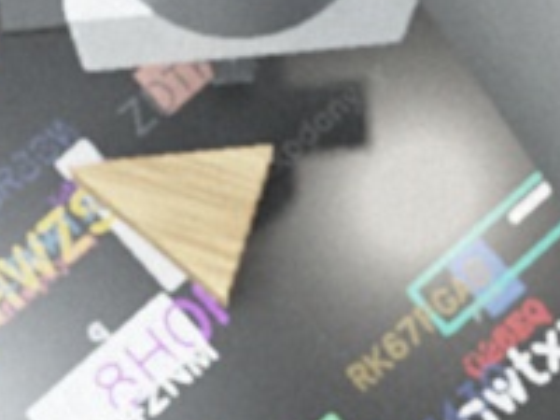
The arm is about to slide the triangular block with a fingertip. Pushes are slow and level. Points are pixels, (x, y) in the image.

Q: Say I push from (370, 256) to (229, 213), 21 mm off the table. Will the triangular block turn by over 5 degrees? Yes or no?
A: No
